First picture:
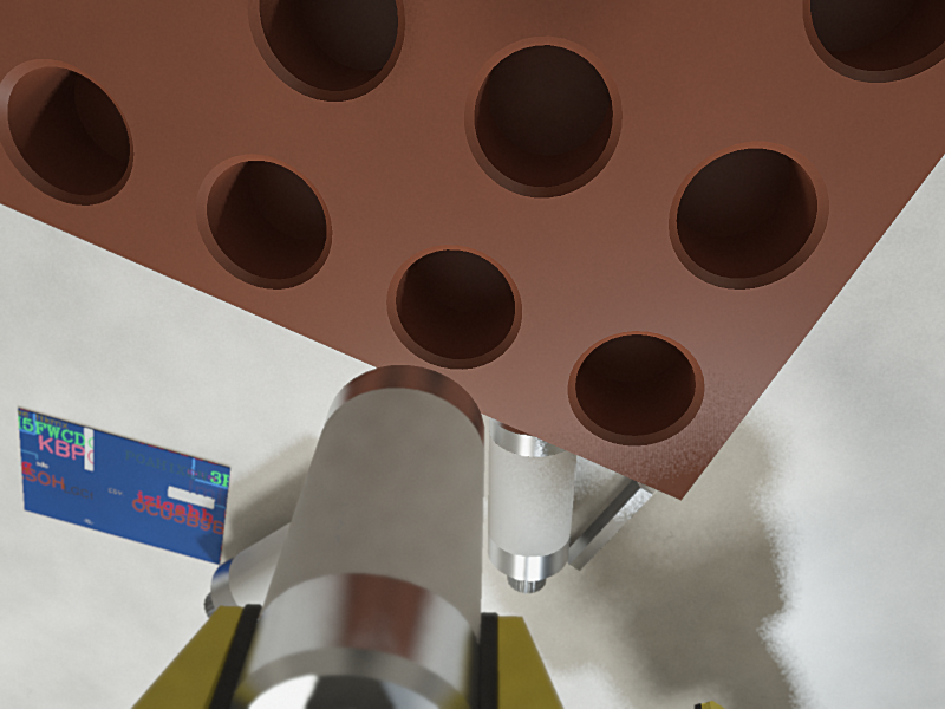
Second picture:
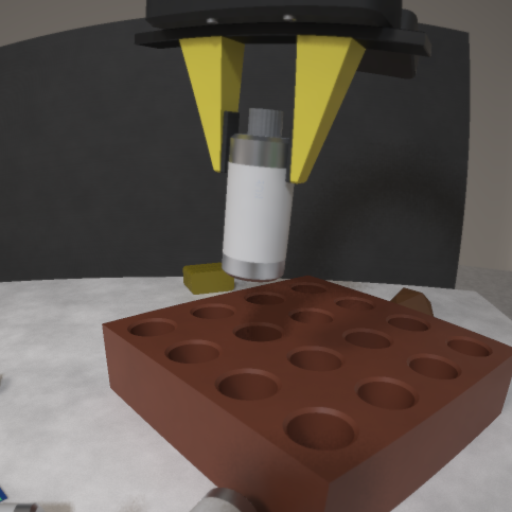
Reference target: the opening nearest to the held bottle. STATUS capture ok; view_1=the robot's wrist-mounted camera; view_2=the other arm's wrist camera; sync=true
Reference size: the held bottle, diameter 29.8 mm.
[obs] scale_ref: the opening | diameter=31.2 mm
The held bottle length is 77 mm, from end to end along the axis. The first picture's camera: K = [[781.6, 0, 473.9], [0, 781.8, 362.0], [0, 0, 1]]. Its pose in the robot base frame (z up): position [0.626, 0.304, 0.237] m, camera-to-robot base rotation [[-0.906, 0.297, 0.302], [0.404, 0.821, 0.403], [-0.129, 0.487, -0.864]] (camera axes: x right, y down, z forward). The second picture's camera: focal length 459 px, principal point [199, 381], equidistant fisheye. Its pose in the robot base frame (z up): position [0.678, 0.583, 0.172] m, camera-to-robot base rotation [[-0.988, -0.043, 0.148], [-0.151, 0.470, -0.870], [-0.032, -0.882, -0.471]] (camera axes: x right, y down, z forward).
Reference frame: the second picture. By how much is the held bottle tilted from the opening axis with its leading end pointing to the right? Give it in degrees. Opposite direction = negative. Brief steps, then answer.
Leading end at [252, 273]
50 mm back along its center line: [261, 169]
If it were straight, that would be at [252, 168]
The difference has a component of 9.6 px to the right
At about 2.24 px/mm, that's 9.6 / 2.24 = 4.3 mm
Its back end leans asin(4.3 / 50) = 5° that way, so its leading end points to the left
Final answer: -5

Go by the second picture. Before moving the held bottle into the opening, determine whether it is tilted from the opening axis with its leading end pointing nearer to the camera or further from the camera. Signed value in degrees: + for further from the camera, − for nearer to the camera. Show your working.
If it were straight, the held bottle would be seen about 75° from end-on
It's seen about 72° from end-on
Its back end leans 75 - 72 = 3° nearer to the camera, so its leading end points further from the camera
Final answer: 3

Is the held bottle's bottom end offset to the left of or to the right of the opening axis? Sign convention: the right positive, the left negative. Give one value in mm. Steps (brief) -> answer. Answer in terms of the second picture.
Leading end at [252, 273], opening at [248, 383]
Gap along the axis ≈ 58.3 mm
Pushed straight in, it lands at [250, 381]
Its miss has a component of 2.6 px to the right
Scale that way ≈ 1.9 px/mm
Offset = 2.6 / 1.9 = 1.4 mm
Final answer: 1.4

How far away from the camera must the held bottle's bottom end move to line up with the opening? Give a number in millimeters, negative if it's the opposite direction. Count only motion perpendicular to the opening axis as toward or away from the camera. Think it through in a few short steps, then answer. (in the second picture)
The second picture: leading end at [252, 273], opening at [248, 383]
The first picture: leading end at [406, 427], opening at [453, 309]
Let g be the gap along the axis, d the offset away from the second picture's camera, and s the offset to the right in the second picture
s ≈ 1.4 mm
In the second picture it looks 52.6 mm out along the axis: 0.88 g + 0.48 d = 52.6
In the first picture it looks 23.9 mm out along the axis: 0.45 g - 0.63 d - 0.63 s = 23.9
Solving: g = 58.5 mm, d = 2.4 mm
Final answer: -2.4
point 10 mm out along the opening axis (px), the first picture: [447, 327]
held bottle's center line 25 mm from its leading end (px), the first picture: [391, 516]
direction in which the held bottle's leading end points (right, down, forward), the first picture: [0.03, -0.50, 0.86]
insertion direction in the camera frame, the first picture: [0.13, -0.49, 0.86]
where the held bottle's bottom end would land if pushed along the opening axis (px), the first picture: [453, 298]
